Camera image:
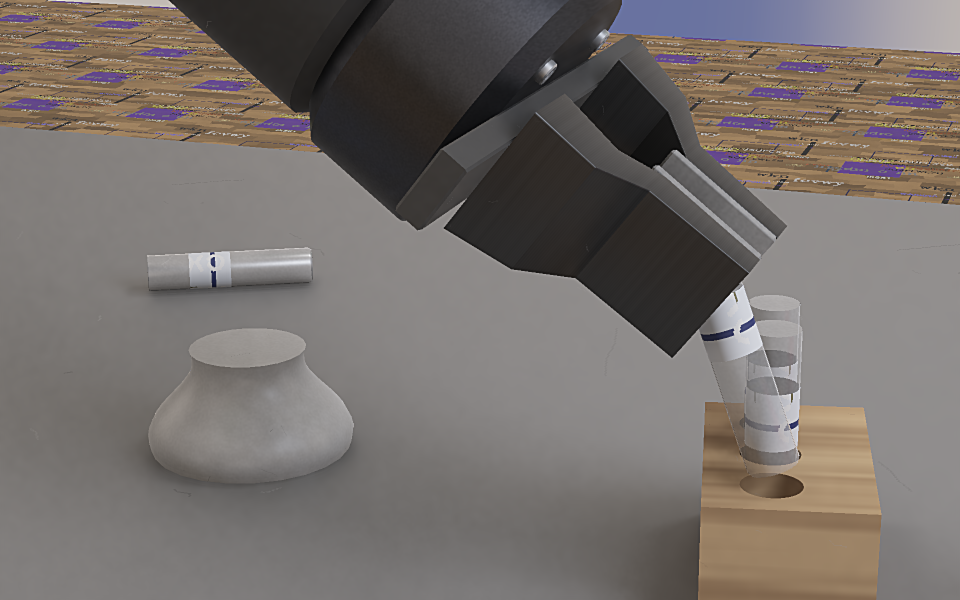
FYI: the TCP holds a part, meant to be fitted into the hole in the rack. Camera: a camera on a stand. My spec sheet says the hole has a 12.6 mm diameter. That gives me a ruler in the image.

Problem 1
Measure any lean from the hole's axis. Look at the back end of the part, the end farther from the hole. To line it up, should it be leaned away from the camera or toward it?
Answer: Toward it

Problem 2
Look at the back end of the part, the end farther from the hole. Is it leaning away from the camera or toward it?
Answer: Away

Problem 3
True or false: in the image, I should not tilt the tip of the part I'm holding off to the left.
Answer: False
